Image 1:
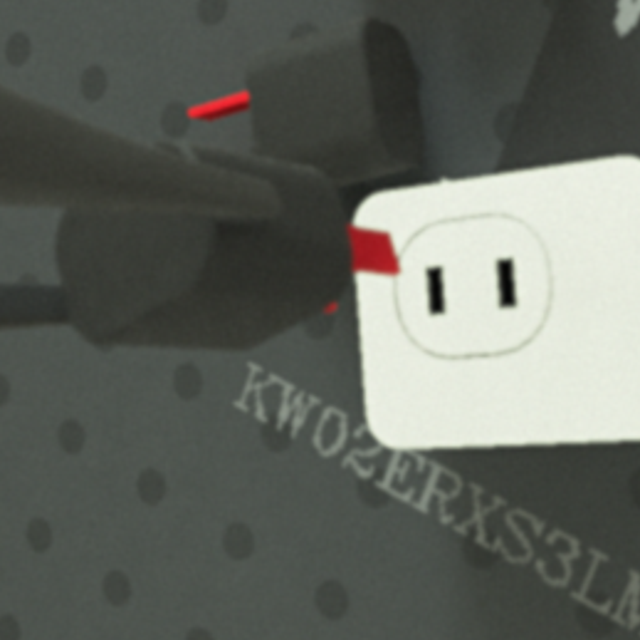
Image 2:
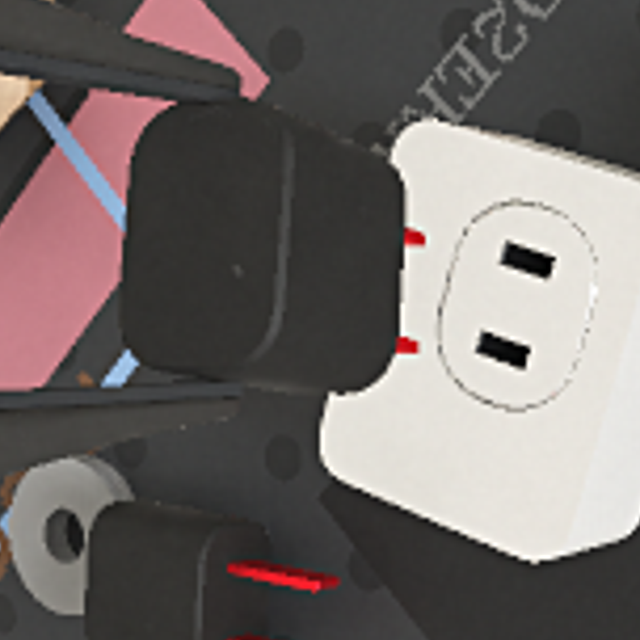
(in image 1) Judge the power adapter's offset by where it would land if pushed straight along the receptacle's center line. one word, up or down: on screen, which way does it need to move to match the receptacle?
down
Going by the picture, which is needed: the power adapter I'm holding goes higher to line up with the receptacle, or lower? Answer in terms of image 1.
lower
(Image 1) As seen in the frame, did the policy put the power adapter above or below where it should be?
Above
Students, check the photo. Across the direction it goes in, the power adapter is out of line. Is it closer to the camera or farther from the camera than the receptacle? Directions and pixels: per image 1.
Farther
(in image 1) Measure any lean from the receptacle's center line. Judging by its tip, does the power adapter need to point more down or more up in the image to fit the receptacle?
up
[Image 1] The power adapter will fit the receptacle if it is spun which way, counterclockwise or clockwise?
clockwise
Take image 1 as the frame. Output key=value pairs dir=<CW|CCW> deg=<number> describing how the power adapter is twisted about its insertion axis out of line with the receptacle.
dir=CCW deg=17
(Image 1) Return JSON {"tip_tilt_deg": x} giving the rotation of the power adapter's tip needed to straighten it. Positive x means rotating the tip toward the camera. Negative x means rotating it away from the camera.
{"tip_tilt_deg": -9}
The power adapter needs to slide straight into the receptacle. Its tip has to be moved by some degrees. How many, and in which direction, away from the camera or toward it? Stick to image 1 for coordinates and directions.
9 degrees, away from the camera.
